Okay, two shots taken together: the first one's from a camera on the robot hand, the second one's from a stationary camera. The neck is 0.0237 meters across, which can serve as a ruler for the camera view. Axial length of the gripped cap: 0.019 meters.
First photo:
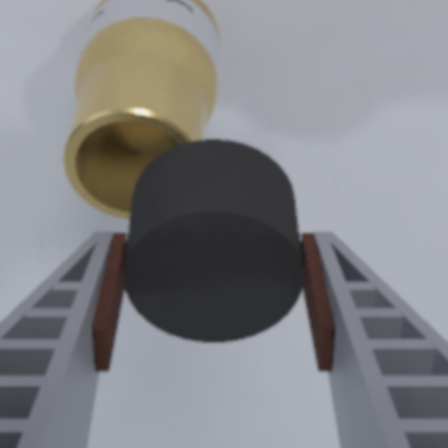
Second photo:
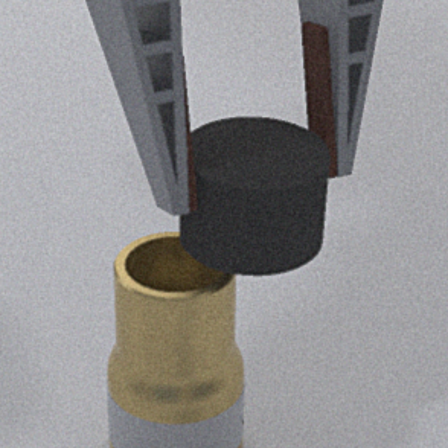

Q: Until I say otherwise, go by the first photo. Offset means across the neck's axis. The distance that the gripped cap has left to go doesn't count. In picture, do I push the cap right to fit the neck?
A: No
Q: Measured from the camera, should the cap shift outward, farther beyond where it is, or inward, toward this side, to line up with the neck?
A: Inward
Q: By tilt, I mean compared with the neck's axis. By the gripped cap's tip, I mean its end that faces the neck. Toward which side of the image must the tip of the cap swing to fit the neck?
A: Right
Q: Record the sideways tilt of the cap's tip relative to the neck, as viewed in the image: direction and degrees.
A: Left, 2°
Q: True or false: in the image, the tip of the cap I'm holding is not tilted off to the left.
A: False
